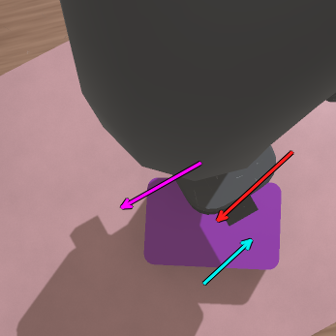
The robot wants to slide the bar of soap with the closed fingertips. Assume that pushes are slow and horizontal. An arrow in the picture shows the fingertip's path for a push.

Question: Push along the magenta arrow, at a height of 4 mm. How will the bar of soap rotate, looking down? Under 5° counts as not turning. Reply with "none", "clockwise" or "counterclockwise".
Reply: counterclockwise
